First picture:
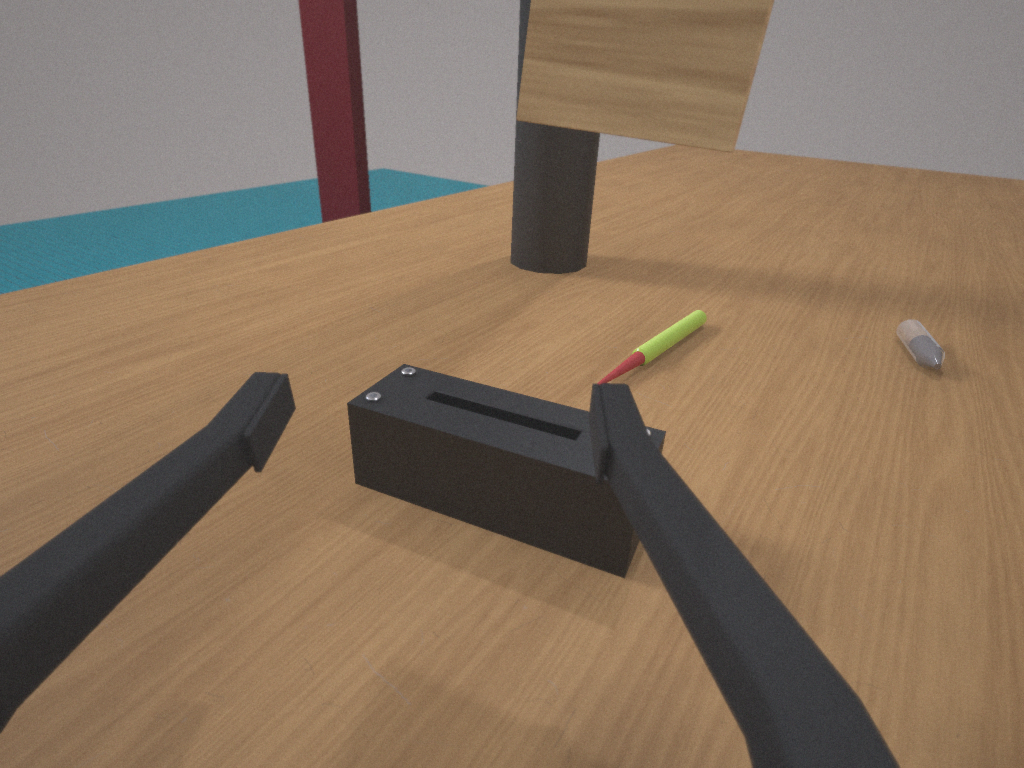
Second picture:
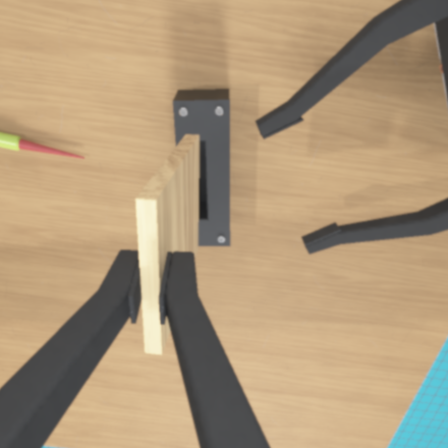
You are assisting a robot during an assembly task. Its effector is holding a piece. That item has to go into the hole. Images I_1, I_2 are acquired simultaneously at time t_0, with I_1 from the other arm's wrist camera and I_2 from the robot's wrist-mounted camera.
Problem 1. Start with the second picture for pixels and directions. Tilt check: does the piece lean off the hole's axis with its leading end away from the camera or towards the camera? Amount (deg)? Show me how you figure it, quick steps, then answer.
If it were straight, the piece would be seen about 24° from end-on
It's seen about 23° from end-on
Its rear end leans 24 - 23 = 1° towards the camera, so its leading end points away from the camera
Final answer: Away, 1 deg

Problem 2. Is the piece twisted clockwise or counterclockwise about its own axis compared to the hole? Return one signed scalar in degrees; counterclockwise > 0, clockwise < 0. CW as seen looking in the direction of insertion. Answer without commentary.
-3

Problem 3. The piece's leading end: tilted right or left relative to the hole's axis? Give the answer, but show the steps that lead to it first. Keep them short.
Leading end at (192, 195)
50 mm back along its center line: (163, 255)
If it were straight, that would be at (181, 263)
The difference has a component of 18.3 px left
At about 3.4 px/mm, that's 18.3 / 3.4 = 5.4 mm
Its rear end leans asin(5.4 / 50) = 6° that way, so its leading end points right
Final answer: Right

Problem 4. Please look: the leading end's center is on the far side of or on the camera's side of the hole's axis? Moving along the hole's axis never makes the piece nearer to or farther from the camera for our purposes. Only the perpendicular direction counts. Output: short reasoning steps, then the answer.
The second picture: leading end at (192, 195), hole at (201, 182)
The first picture: leading end at (619, 135), hole at (501, 413)
Let g be the gap along the axis, d the offset away from the second picture's camera, and s the offset to the right in the second picture
s ≈ -3.4 mm
In the second picture it looks 5.4 mm out along the axis: 0.38 g + 0.93 d + 0.02 s = 5.4
In the first picture it looks 60.2 mm out along the axis: 0.86 g + 0.29 d - 0.43 s = 60.2
Solving: g = 76.9 mm, d = -25.5 mm
Final answer: Camera's side
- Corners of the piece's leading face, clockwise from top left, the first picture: (516, 120), (525, 121), (733, 152), (730, 152)
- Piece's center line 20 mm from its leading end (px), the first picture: (639, 28)
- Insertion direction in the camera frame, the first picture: [-0.04, 0.88, 0.47]
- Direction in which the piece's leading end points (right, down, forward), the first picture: [-0.13, 0.90, 0.41]
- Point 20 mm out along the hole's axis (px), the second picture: (199, 196)
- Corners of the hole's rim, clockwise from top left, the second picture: (194, 141), (205, 141), (207, 219), (198, 219)
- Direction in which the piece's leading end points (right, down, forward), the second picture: [0.13, -0.47, 0.87]
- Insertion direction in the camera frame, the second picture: [0.03, -0.52, 0.85]
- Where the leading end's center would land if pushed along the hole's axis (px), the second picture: (201, 137)
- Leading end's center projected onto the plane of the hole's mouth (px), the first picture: (584, 438)
